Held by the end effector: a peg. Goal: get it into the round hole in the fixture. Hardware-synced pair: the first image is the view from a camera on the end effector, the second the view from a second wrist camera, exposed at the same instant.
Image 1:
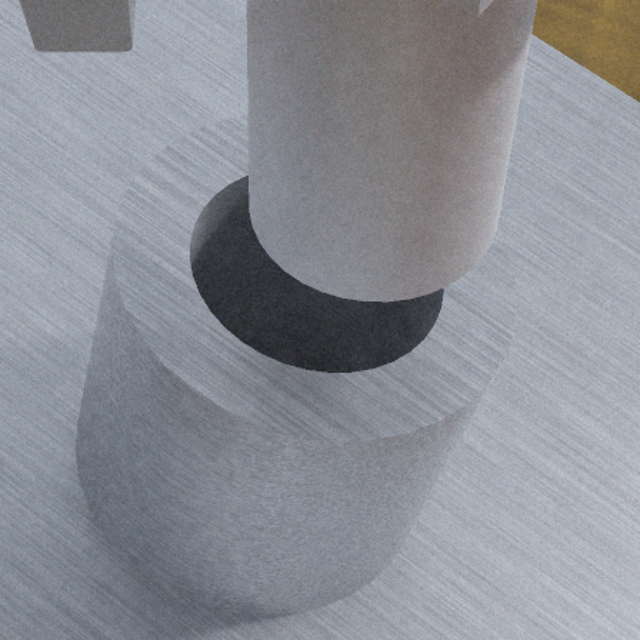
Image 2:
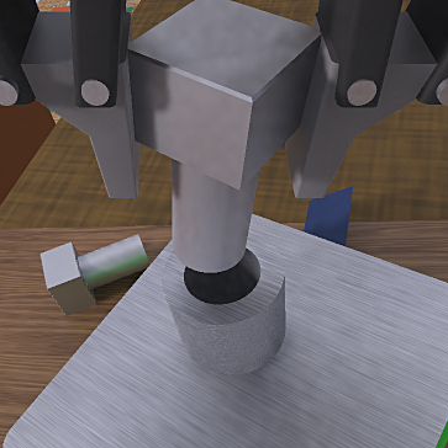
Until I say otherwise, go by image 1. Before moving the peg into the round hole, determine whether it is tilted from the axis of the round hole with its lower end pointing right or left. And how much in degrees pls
right, 11°
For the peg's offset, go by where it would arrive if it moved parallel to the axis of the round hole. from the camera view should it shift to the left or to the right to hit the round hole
to the left
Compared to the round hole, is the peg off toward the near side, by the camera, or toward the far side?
Toward the near side, 1 mm.
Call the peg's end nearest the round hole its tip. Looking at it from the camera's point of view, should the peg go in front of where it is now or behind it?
behind
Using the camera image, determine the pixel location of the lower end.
(373, 203)
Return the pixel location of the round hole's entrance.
(318, 265)
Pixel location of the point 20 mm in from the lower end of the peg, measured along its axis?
(389, 6)
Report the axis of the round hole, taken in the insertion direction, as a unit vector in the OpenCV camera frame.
[-0.19, 0.56, 0.81]
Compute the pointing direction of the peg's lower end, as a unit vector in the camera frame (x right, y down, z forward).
[0.00, 0.57, 0.82]
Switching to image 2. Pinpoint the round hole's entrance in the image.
(221, 272)
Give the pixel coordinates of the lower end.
(209, 244)
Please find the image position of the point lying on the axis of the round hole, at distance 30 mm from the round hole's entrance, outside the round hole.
(206, 193)
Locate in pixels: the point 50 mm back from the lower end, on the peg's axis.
(224, 59)
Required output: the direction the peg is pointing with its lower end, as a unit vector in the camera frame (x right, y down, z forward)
[0.00, 0.57, 0.82]
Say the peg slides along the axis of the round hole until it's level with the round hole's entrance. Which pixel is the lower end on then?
(214, 268)
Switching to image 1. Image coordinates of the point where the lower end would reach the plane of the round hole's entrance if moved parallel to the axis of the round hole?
(342, 285)
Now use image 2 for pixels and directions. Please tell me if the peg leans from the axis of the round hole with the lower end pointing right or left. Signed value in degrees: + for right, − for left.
-11
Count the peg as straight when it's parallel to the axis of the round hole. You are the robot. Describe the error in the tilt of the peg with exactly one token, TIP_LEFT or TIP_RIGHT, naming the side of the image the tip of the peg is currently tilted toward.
TIP_LEFT
